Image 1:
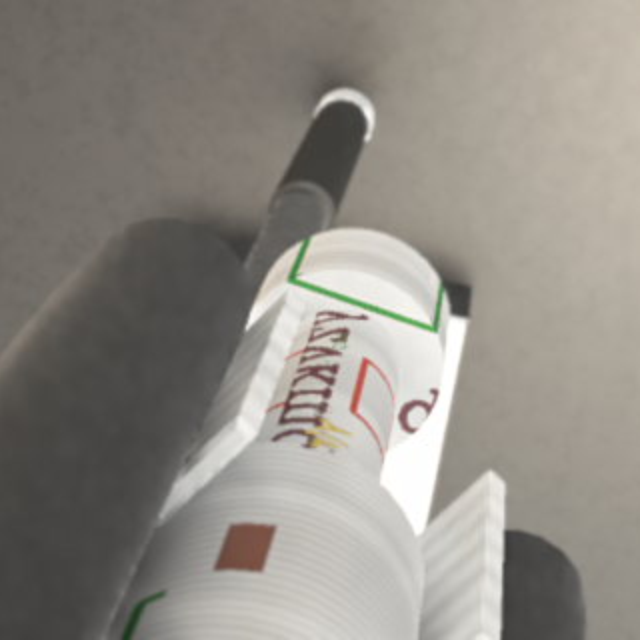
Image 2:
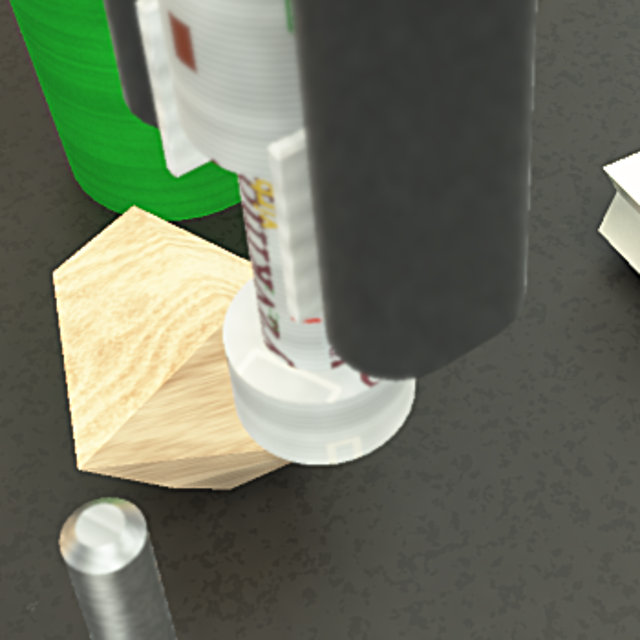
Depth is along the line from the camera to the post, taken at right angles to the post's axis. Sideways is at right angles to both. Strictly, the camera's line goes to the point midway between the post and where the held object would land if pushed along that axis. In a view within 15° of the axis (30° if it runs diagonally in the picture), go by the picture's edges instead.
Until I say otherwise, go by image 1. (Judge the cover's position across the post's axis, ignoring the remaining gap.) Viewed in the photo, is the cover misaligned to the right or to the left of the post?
Right
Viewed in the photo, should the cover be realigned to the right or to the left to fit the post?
Left
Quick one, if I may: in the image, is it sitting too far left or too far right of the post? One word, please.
right
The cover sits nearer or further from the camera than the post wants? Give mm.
Nearer, 19 mm.
